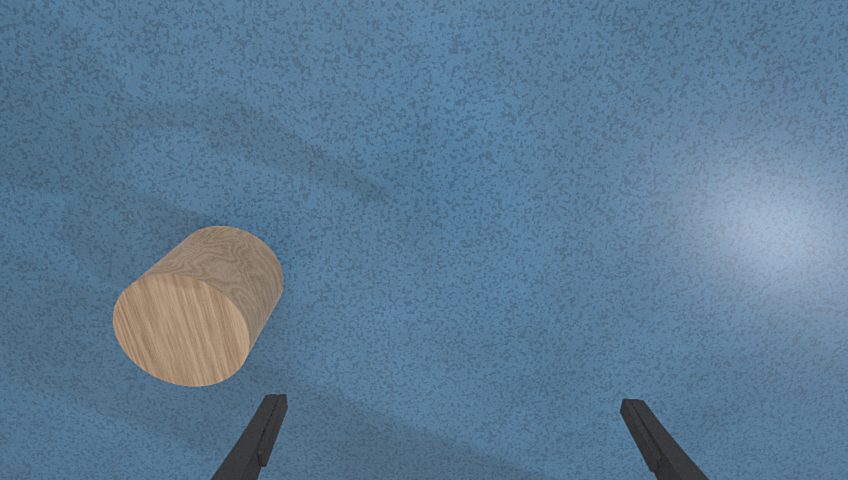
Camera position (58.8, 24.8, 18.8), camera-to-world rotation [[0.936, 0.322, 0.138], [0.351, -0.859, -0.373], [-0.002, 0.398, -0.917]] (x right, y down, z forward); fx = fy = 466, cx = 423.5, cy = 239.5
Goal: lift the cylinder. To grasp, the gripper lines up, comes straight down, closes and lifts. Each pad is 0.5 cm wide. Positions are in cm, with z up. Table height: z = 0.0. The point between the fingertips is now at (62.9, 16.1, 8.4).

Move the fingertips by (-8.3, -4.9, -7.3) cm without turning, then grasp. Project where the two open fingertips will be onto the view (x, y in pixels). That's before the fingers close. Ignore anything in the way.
(121, 311) and (336, 315)

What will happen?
It's held firmly, and lifts cleanly.
